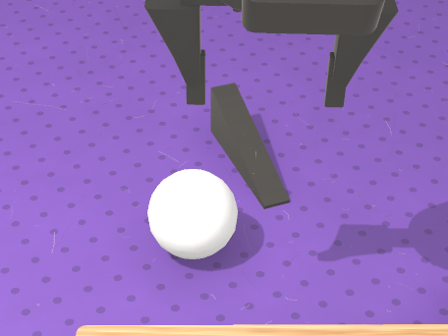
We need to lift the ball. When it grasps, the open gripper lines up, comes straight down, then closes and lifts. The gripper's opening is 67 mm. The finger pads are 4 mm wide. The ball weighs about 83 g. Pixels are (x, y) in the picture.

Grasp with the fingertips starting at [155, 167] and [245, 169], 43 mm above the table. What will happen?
The fingers miss it, and close on air.
